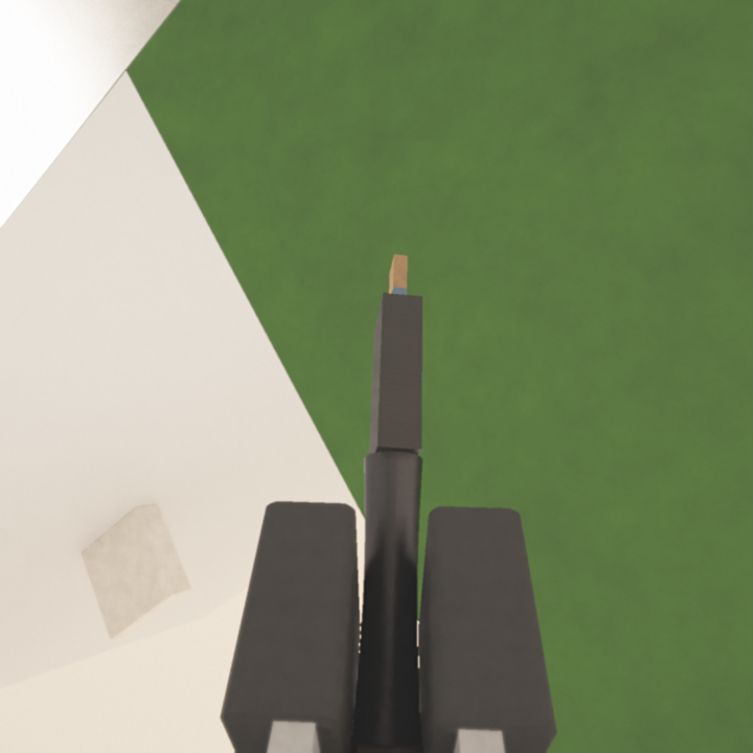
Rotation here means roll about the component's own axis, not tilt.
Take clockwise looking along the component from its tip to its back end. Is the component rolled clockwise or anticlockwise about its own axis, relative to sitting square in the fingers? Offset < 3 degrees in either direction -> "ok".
Anticlockwise
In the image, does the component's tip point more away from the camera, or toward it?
Away
